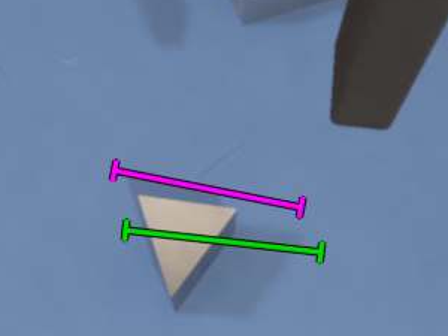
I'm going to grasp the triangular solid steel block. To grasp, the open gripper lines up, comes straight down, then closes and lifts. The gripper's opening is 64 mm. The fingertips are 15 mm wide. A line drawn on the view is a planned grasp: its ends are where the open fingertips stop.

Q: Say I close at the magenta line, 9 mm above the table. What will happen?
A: The fingers miss it, and close on air.
